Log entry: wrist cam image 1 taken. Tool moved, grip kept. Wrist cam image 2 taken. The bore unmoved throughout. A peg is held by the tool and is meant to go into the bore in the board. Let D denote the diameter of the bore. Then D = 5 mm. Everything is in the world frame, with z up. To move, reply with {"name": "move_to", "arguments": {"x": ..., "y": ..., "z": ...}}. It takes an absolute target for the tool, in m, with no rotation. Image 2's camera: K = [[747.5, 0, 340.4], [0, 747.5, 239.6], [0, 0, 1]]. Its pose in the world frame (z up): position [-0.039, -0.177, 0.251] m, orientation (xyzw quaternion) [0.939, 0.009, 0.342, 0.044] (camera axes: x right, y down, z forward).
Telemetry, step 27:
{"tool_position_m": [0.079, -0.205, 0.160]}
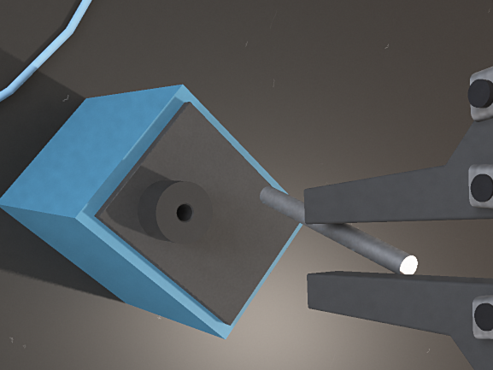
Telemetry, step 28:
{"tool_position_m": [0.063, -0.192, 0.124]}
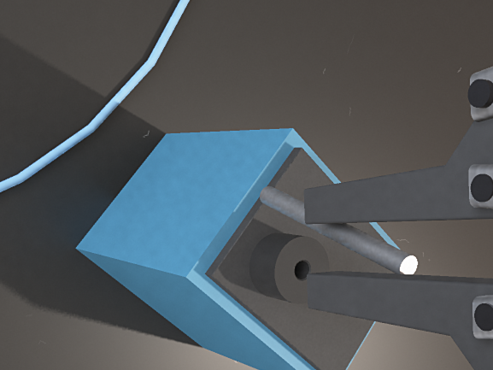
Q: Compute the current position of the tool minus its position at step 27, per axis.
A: [-0.016, 0.013, -0.036]

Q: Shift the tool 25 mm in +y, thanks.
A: {"name": "move_to", "arguments": {"x": 0.063, "y": -0.167, "z": 0.124}}
